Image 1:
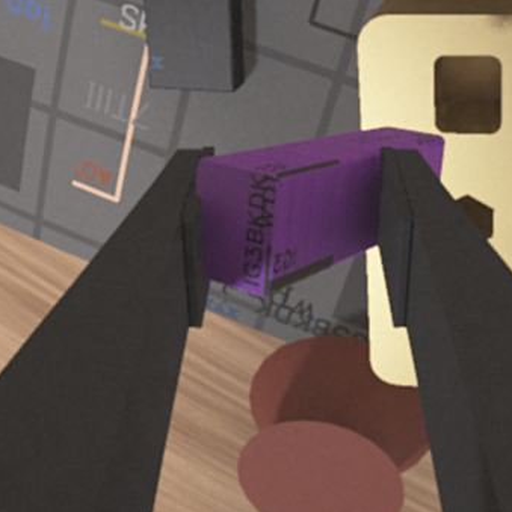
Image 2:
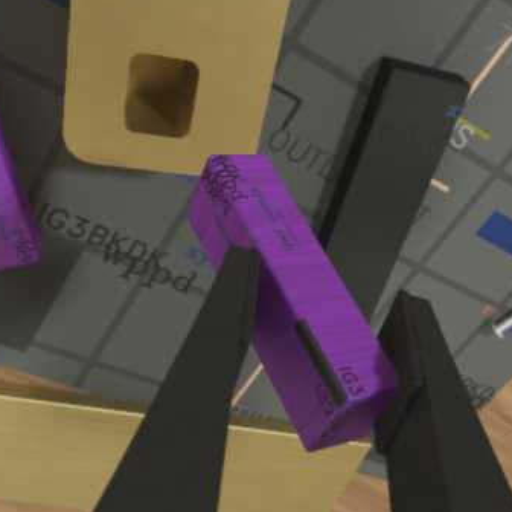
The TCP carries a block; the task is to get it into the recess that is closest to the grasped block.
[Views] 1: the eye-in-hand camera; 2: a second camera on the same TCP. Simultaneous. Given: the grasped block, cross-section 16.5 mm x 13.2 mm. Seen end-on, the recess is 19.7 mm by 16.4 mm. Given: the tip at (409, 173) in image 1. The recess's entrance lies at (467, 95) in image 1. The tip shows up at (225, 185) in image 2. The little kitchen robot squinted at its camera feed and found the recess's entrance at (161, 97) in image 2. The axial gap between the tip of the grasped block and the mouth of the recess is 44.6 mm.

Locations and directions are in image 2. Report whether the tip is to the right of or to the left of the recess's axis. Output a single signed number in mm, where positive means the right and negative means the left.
+8.9
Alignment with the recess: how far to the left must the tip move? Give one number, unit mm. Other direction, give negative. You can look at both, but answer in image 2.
+8.9
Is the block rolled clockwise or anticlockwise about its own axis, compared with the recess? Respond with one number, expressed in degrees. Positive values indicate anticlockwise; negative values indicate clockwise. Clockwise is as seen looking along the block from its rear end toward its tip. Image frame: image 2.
-4
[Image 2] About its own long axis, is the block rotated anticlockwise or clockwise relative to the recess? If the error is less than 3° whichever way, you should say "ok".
Clockwise
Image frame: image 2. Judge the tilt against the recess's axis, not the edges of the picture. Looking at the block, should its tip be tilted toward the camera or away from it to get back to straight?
away
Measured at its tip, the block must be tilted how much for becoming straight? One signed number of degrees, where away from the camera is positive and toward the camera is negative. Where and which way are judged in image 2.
+20°
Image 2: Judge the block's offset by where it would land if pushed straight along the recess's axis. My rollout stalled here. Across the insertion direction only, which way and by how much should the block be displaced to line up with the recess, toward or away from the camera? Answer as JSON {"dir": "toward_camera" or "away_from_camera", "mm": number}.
{"dir": "toward_camera", "mm": 1.9}
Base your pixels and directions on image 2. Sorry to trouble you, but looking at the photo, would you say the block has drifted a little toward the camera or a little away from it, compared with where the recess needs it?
away
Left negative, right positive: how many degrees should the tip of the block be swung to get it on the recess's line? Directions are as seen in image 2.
11°
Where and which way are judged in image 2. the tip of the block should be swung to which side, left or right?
right
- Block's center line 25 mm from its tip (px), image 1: (346, 192)
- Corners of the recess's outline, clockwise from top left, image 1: (432, 54), (502, 55), (501, 135), (434, 133)
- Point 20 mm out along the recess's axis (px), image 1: (463, 123)
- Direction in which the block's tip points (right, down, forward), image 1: [0.53, -0.14, 0.84]
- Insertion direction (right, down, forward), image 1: [0.24, -0.40, 0.88]
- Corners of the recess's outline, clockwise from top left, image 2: (130, 50), (201, 62), (188, 139), (122, 131)
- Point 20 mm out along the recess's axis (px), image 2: (168, 133)
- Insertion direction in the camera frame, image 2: [-0.21, -0.62, 0.76]
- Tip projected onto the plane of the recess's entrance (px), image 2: (199, 96)
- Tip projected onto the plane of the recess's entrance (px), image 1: (430, 100)
